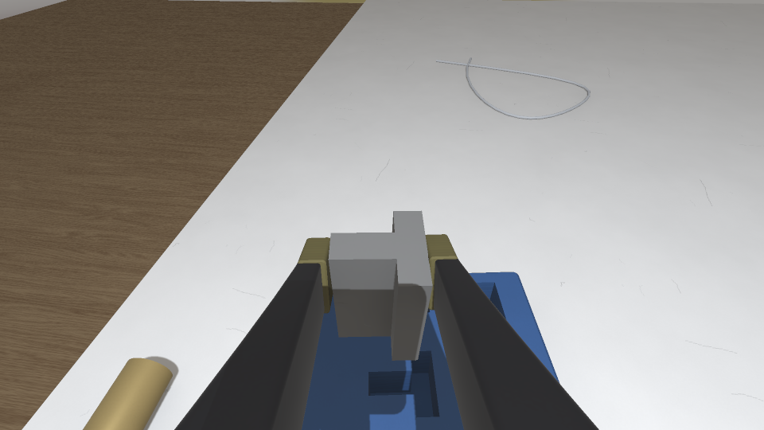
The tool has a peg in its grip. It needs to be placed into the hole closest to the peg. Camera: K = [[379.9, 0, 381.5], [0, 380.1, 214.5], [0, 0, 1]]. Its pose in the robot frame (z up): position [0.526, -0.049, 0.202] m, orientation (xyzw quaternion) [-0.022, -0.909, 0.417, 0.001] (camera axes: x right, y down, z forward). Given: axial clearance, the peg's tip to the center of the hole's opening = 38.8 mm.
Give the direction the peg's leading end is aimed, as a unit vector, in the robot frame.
[0.03, -0.08, -1.00]
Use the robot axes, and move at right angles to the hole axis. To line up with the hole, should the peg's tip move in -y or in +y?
+y
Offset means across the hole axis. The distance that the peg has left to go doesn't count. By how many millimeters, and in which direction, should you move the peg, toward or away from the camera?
5.9 mm toward the camera
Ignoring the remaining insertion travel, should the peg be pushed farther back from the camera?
No.
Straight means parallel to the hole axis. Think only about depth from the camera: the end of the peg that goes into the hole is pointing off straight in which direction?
Away from the camera
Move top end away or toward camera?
away
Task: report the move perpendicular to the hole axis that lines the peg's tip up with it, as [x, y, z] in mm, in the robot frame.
[-10.4, 6.4, 0.0]
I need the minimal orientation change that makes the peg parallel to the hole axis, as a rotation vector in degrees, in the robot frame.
[5, 2, 0]
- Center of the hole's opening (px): [401, 382]
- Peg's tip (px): [376, 324]
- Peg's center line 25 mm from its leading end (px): [377, 289]
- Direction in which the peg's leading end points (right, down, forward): [-0.02, 0.70, 0.71]
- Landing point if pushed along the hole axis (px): [379, 370]
